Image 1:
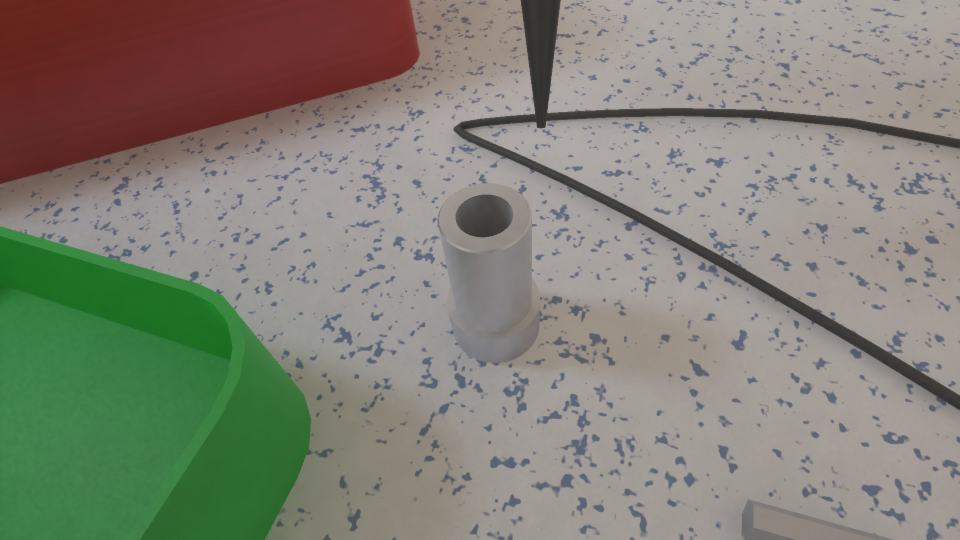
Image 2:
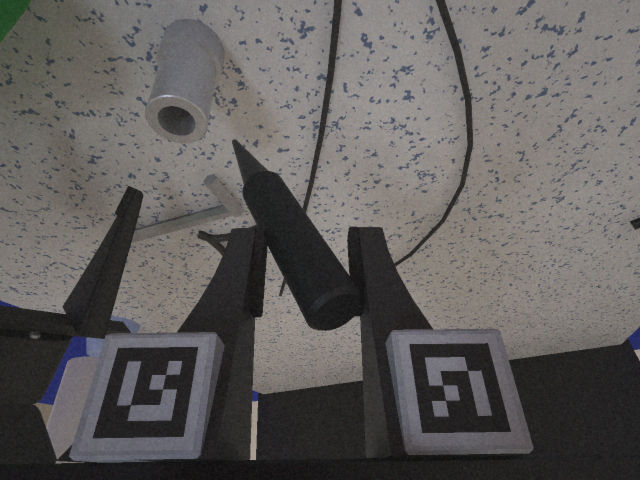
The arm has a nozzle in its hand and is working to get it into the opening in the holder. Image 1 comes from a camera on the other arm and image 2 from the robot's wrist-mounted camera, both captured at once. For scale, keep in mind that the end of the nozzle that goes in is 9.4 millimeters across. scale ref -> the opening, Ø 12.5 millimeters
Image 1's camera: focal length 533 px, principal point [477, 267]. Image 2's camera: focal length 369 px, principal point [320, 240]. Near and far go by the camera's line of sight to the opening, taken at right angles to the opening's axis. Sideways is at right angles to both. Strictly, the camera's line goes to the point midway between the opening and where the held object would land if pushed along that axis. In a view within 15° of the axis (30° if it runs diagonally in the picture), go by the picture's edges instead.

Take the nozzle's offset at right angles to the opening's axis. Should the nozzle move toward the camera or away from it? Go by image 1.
toward

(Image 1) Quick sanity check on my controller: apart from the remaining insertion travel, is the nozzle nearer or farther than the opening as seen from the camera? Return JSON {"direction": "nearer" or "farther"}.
{"direction": "farther"}

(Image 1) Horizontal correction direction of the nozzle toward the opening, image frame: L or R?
L

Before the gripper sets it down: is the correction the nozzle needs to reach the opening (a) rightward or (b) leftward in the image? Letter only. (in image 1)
b

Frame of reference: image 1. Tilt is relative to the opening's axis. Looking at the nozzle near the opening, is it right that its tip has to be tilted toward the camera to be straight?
No

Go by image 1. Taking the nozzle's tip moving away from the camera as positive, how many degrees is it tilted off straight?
-26°
